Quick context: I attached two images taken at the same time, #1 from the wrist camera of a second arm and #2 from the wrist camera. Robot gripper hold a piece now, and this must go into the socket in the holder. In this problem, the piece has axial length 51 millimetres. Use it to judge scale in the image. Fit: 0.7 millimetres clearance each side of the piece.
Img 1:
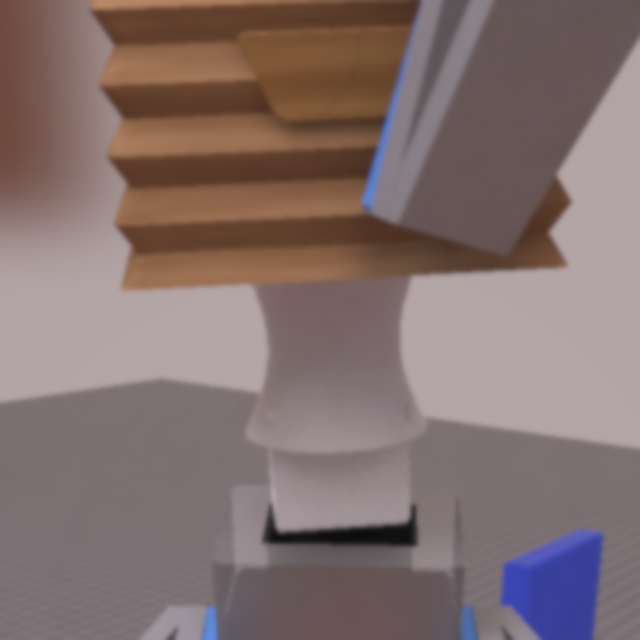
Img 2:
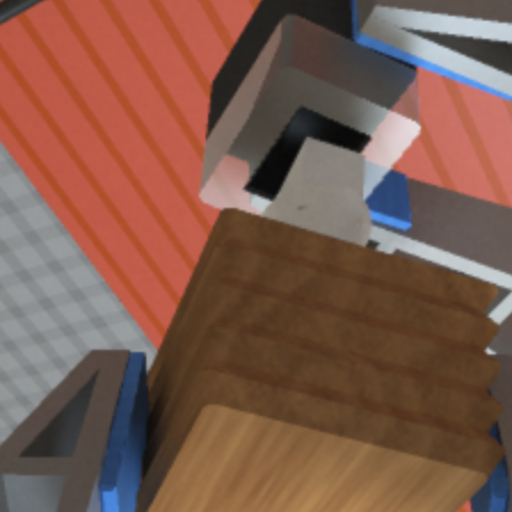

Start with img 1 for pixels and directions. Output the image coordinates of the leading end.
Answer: (339, 512)

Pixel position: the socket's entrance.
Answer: (341, 523)

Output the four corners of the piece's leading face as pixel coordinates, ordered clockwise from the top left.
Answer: (275, 503), (395, 495), (406, 522), (279, 531)

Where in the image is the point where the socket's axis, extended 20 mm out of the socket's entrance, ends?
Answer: (341, 340)

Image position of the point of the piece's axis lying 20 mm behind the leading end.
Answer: (333, 323)

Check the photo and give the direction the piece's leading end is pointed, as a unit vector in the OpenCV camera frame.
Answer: [0.03, 0.88, 0.48]

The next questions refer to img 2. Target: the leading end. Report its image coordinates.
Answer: (316, 180)

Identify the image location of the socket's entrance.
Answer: (306, 164)

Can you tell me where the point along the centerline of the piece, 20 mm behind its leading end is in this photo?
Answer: (307, 298)

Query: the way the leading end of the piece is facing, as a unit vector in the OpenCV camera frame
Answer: [0.08, -0.80, 0.59]

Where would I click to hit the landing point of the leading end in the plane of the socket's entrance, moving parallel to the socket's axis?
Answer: (316, 169)

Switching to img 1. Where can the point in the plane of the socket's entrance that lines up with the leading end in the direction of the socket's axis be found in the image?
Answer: (339, 530)

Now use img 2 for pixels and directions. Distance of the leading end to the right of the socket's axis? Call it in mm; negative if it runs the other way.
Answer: 1

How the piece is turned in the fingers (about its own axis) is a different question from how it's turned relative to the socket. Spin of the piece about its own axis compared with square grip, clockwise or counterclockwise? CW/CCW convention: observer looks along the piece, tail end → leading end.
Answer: Clockwise

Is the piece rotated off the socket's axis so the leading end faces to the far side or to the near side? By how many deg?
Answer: Near side, 1°

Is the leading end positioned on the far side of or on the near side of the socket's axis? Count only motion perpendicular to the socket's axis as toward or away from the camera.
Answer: Far side

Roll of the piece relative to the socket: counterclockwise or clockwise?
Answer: Counterclockwise

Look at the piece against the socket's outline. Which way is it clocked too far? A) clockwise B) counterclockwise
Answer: B

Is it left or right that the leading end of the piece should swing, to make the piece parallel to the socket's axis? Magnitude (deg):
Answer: Left, 2°

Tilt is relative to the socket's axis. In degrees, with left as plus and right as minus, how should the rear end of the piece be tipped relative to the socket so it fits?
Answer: -2°
